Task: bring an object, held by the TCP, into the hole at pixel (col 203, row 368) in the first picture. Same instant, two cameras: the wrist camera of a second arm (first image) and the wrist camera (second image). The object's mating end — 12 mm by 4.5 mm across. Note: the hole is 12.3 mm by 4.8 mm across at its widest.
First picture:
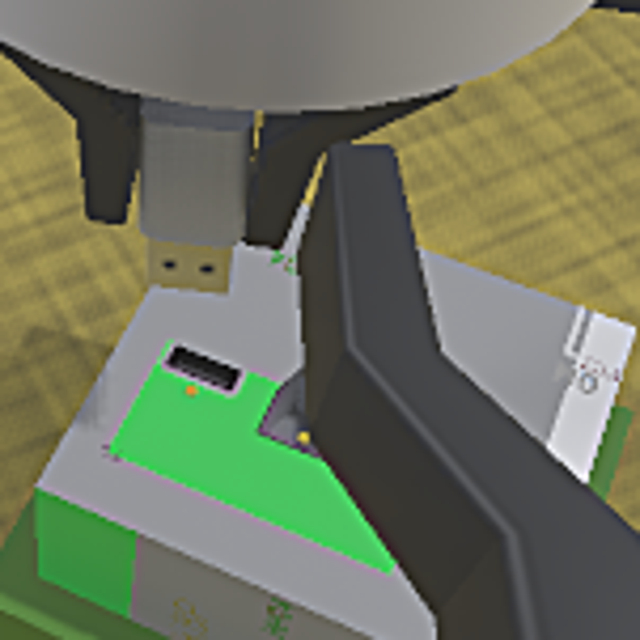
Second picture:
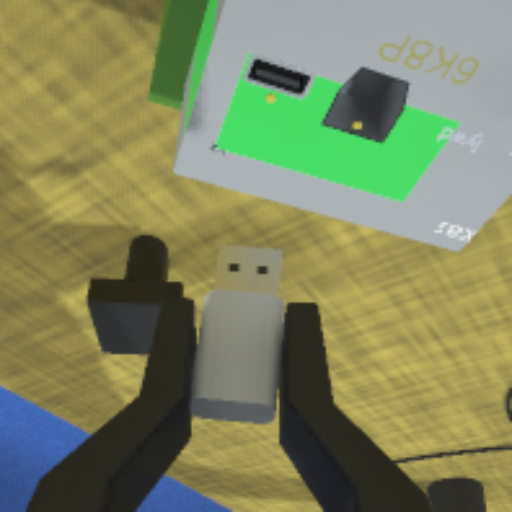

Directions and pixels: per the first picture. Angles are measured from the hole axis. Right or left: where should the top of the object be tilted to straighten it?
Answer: right

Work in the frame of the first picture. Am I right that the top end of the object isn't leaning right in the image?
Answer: Yes

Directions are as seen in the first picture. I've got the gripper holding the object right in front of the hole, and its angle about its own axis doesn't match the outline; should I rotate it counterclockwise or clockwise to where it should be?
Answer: Rotate it 16° clockwise.

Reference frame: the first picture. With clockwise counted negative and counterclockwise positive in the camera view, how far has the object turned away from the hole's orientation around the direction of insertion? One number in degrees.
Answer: +16°

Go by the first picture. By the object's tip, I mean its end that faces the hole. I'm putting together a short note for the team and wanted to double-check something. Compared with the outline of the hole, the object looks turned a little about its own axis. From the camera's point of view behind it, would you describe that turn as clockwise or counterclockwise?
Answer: Counterclockwise

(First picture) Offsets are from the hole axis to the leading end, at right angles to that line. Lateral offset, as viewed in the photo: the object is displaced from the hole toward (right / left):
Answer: Left

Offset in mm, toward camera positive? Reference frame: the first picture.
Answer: 10.8 mm
